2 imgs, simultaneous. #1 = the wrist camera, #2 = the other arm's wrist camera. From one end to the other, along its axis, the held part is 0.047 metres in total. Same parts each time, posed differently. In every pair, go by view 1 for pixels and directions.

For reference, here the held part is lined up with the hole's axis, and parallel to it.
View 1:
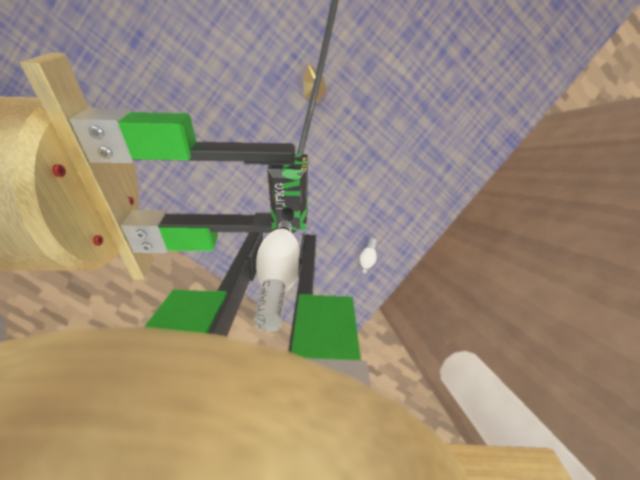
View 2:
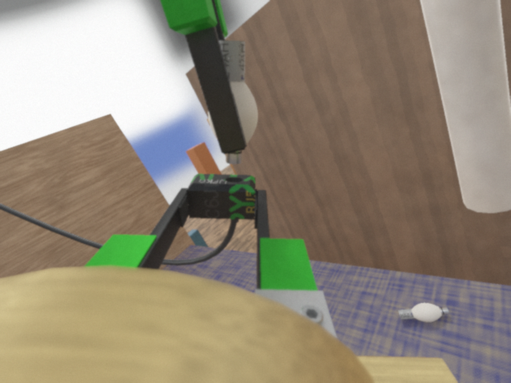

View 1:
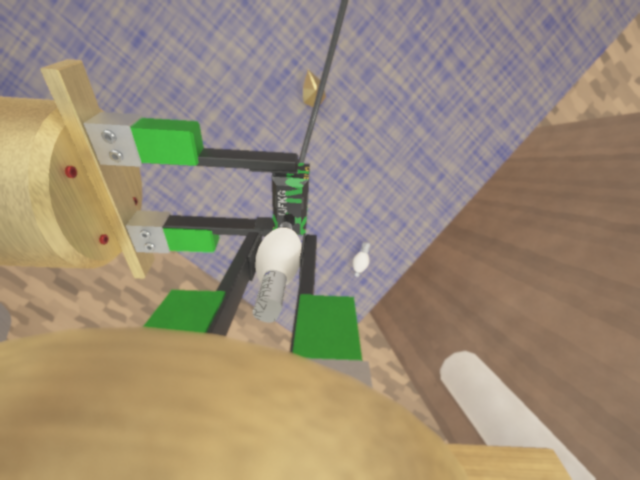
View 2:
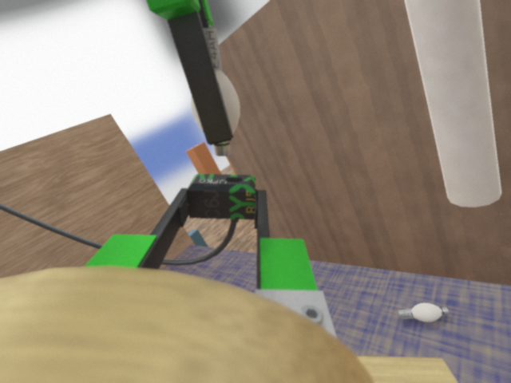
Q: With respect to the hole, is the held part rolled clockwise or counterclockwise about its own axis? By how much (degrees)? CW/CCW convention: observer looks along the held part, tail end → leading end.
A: Clockwise, 19°
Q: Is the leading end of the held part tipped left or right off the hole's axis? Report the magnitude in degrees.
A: Right, 1°
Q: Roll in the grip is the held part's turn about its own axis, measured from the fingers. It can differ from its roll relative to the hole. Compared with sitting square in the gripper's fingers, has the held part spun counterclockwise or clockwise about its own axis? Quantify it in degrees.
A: Clockwise, 21°
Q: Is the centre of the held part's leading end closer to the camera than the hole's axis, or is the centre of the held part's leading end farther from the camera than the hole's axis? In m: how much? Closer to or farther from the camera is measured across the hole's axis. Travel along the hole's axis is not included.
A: Closer, 0.005 m
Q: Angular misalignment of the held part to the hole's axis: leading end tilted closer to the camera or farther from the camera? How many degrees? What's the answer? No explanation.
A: Farther, 7°
